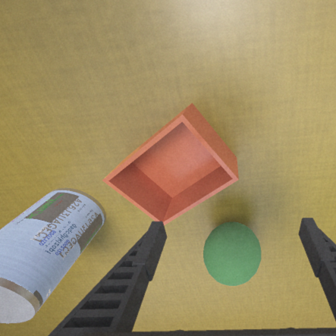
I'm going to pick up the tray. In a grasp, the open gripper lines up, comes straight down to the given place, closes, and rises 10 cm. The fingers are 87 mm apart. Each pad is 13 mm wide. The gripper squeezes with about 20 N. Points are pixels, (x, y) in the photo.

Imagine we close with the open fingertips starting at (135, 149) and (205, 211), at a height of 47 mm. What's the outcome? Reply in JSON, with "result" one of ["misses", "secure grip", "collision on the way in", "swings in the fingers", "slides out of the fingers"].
{"result": "misses"}
